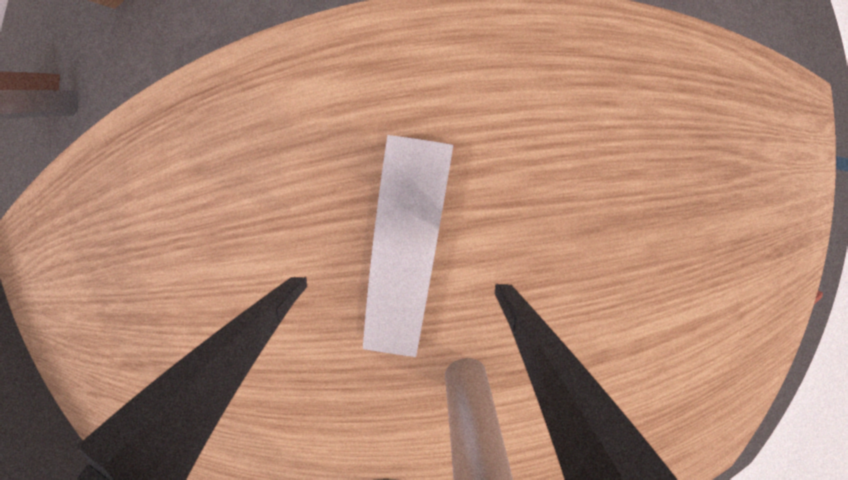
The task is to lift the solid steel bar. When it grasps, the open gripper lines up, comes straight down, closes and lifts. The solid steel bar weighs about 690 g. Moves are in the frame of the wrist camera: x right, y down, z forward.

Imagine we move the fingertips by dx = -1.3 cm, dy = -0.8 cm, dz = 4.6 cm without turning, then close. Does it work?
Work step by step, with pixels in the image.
Open fingertips: (313, 258) and (456, 264)
Their height above the table: 2.3 cm
Way in: clear.
Between the pads: nothing. They close 0.8 cm short of it.
Answer: No.

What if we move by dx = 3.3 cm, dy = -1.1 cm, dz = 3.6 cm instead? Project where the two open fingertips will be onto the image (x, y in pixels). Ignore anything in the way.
(383, 255) and (534, 259)

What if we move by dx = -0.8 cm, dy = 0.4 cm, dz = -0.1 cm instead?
(292, 289) and (479, 297)

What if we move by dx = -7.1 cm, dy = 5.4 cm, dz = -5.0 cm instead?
(151, 400) and (321, 450)

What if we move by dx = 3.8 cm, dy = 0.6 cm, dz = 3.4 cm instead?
(392, 285) and (543, 287)

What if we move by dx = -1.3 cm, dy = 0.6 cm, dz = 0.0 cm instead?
(283, 293) and (467, 302)

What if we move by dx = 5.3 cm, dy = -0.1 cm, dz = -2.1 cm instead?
(416, 288) and (615, 287)

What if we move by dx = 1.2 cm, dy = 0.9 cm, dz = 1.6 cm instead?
(339, 295) and (509, 300)

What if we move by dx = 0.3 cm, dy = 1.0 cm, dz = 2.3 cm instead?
(328, 294) and (490, 299)
